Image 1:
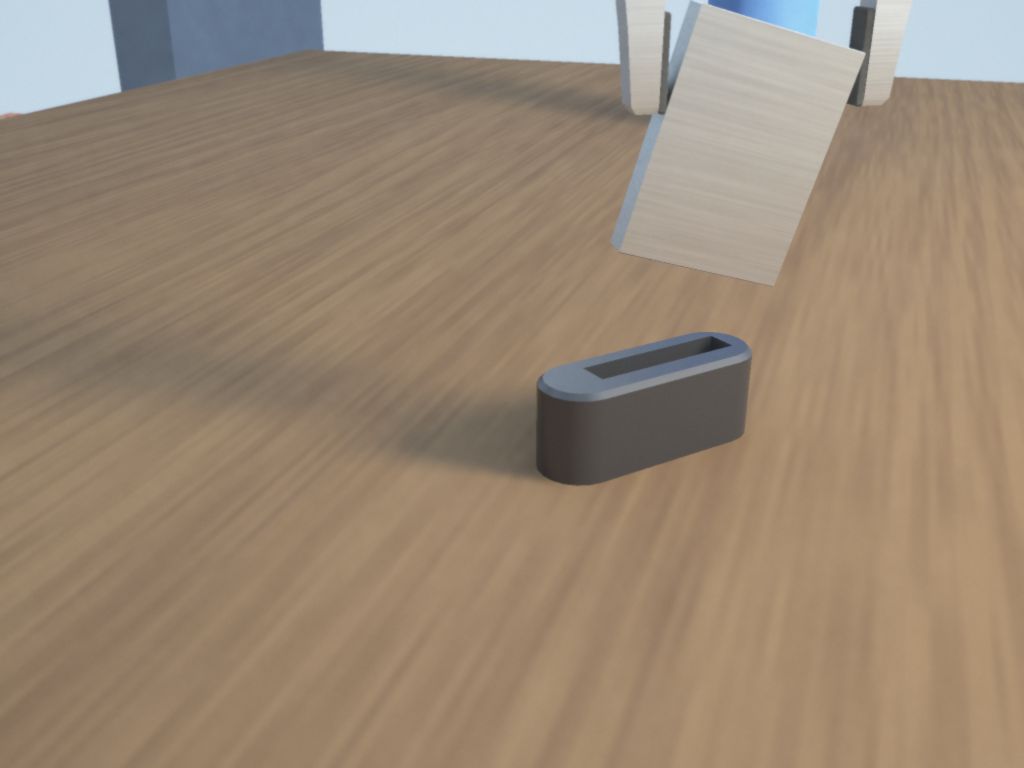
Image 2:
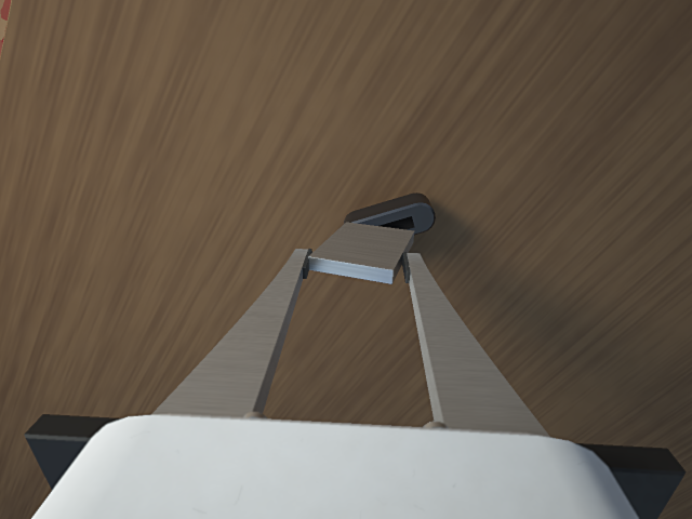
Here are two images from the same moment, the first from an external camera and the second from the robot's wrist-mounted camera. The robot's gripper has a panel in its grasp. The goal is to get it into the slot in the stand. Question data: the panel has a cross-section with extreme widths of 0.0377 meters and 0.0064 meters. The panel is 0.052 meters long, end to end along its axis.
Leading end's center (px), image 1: x=692, y=265
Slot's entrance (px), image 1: x=659, y=356
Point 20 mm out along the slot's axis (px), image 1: x=664, y=275
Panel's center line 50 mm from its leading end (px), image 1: x=776, y=34
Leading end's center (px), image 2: x=379, y=231
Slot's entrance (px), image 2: x=382, y=230
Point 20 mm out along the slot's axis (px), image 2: x=383, y=243
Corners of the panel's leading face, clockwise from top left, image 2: x=346, y=221, x=414, y=230, x=413, y=242, x=346, y=233
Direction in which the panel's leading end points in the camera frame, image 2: [0.32, -0.38, 0.87]
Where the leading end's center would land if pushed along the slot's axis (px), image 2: x=378, y=216
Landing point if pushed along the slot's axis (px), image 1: x=685, y=370
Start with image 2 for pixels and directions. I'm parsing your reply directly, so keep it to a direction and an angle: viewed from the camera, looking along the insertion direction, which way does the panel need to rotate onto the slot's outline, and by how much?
counterclockwise 19°
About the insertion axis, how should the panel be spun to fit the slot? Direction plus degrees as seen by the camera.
CCW 19°
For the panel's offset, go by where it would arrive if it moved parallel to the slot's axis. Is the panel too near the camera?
Yes
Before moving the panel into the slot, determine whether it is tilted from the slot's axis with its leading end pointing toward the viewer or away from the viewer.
Away
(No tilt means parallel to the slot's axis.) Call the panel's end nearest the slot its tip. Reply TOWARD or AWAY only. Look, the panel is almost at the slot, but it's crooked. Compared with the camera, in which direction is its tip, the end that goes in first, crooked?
AWAY
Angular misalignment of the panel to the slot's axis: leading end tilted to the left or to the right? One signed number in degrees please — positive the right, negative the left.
15
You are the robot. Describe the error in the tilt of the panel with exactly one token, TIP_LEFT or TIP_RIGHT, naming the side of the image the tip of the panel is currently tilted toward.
TIP_RIGHT
